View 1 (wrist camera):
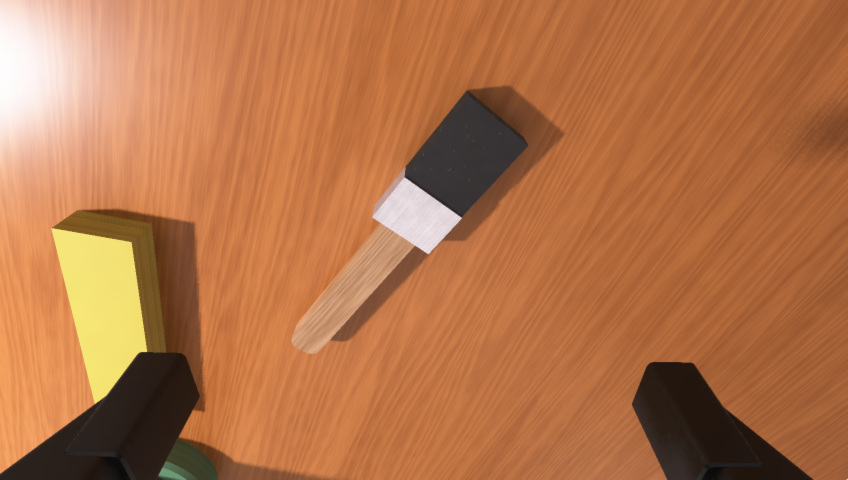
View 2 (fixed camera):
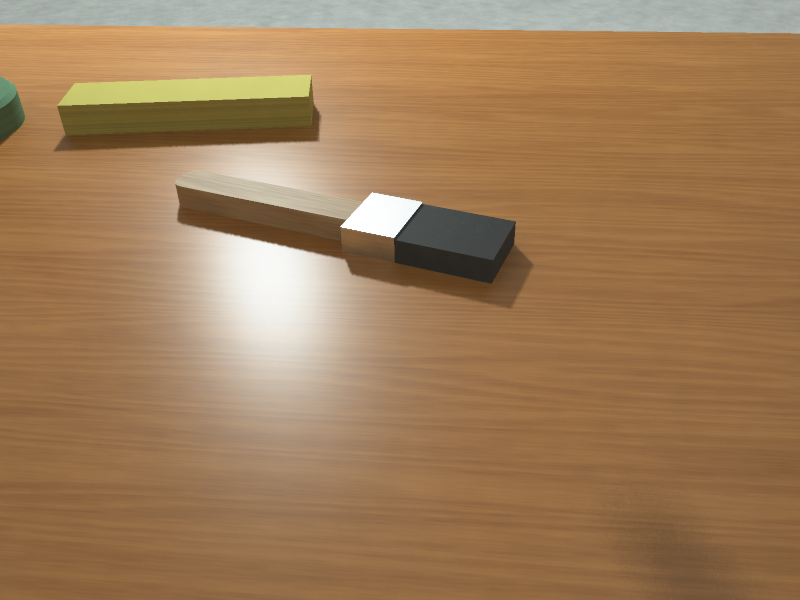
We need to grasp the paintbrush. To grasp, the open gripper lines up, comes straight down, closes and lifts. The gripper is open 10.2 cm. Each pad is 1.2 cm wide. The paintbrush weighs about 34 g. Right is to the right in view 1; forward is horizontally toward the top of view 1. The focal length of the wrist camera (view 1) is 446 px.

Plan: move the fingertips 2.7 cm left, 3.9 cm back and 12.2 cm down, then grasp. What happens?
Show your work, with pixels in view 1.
Open fingertips: (269, 242) and (469, 247)
Their height above the table: 0.7 cm
Way in: clear.
The fingers overlap it by 0.6 cm from their tips.
Width at the pads: 4.0 cm
Once gripped, the pads press on it head-on.
Weight: about 34 g
Center of mass: (399, 232), 0.7 cm horizontally from the middle of where it's gripped
The pads can hold that.
Answer: It's held firmly, and lifts cleanly.
